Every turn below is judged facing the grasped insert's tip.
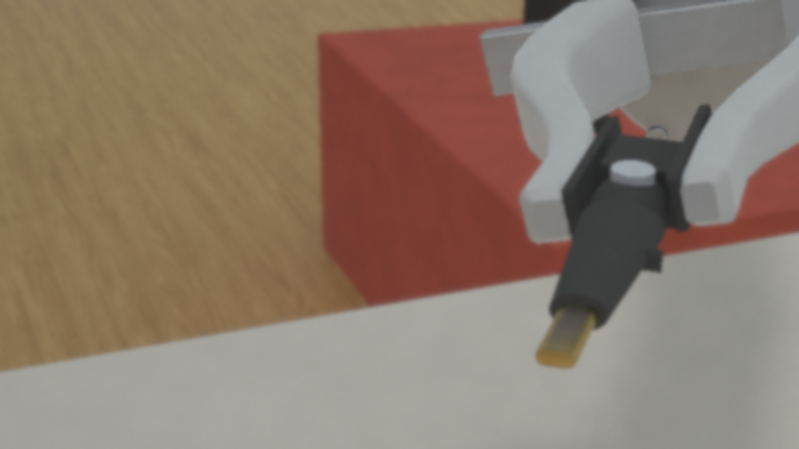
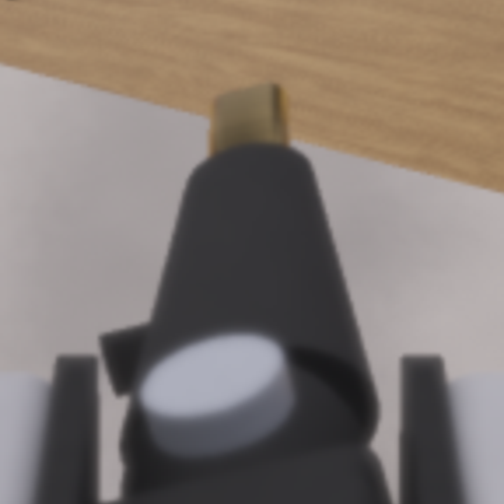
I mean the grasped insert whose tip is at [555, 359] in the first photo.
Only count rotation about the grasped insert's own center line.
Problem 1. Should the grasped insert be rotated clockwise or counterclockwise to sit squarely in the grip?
Counterclockwise

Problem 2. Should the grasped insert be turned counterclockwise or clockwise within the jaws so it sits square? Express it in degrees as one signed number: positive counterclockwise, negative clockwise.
+15
